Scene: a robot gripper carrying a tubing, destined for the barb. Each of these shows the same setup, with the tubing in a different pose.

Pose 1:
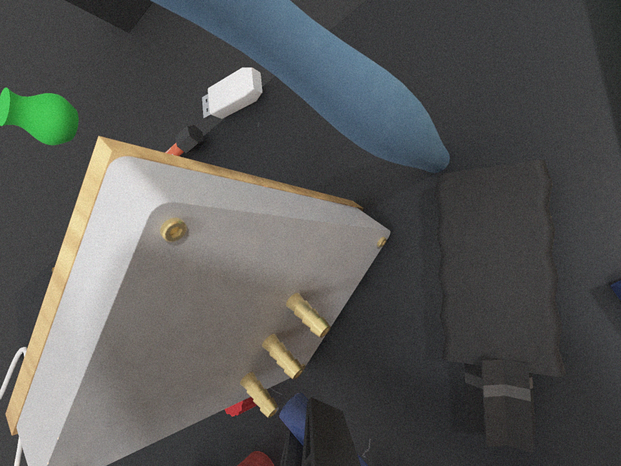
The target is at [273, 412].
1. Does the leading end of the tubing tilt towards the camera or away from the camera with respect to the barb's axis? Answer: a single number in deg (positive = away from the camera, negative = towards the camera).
2
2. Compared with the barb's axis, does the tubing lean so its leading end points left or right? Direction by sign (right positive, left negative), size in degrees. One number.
-2
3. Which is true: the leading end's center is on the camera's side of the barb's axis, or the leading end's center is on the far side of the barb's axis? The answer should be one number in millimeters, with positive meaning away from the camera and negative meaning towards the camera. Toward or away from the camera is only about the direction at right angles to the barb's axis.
7.1
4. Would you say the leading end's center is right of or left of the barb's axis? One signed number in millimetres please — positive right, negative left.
6.1
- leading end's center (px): [290, 404]
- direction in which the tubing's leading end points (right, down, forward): [-0.69, -0.51, 0.52]

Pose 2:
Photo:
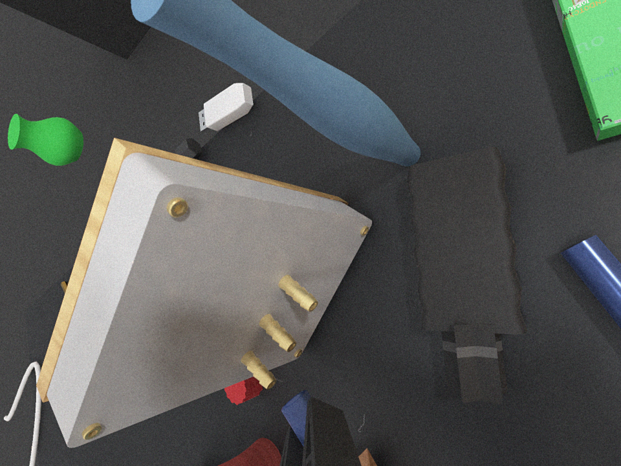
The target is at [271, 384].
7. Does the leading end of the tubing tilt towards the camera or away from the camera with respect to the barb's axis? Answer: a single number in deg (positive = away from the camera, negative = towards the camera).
-7
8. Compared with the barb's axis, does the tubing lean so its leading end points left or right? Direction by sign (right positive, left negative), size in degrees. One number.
9
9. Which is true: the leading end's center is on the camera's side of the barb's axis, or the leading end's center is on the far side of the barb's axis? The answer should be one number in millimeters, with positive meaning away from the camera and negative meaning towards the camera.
-2.0
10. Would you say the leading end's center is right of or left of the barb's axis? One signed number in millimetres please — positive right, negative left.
2.3
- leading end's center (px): [293, 399]
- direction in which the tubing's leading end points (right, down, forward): [-0.59, -0.65, 0.47]

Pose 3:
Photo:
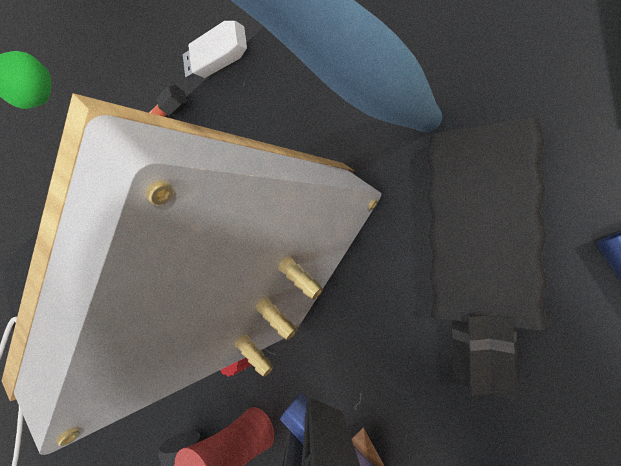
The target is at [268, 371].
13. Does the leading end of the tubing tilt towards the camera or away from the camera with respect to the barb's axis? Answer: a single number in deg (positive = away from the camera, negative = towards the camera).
-5
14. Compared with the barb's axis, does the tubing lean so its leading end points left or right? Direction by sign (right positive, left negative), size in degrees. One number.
-4
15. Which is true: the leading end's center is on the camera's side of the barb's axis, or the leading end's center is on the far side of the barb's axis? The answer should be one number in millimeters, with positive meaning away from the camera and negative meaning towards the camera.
8.8
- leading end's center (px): [290, 405]
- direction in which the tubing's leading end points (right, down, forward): [-0.74, -0.59, 0.33]

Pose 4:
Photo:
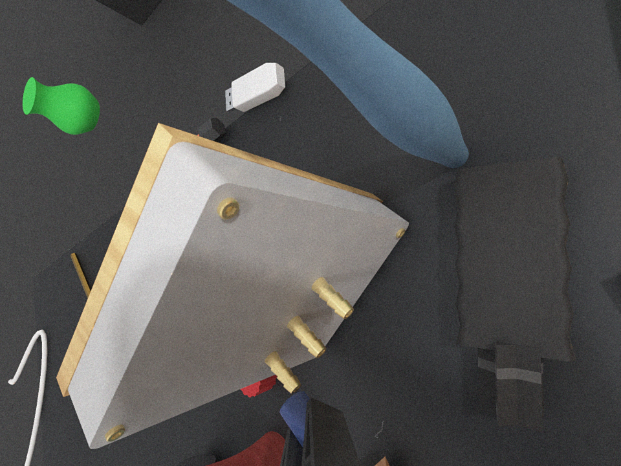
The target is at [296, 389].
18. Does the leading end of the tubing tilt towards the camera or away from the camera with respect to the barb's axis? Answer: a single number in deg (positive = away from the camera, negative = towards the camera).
6
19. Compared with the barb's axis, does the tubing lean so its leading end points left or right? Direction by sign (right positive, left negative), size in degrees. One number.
2
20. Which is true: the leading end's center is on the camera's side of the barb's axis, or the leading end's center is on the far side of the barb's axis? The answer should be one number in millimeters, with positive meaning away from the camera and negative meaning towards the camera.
3.4
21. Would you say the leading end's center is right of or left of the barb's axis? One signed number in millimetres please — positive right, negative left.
-3.9
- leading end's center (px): [292, 402]
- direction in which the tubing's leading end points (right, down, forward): [-0.61, -0.52, 0.60]

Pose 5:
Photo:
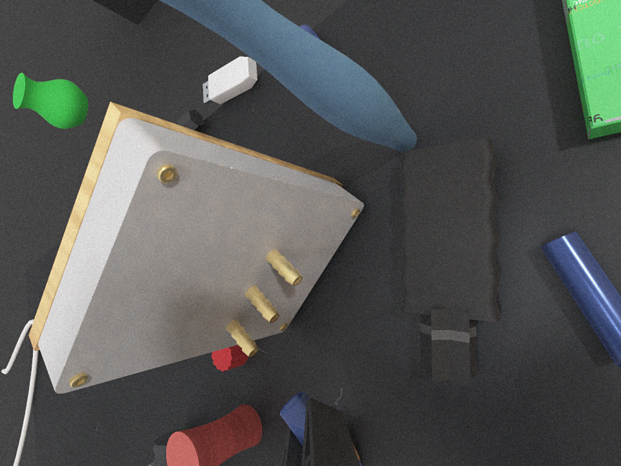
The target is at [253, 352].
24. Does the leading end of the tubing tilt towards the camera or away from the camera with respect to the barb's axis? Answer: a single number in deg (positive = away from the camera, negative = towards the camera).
0
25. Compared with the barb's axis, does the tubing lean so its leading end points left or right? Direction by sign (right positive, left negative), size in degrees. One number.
0
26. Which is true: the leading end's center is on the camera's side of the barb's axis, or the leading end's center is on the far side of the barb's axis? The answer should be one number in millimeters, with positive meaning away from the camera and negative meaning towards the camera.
0.0
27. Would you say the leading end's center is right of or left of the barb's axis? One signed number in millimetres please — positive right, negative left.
0.0
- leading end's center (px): [291, 402]
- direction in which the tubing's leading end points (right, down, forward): [-0.65, -0.57, 0.51]
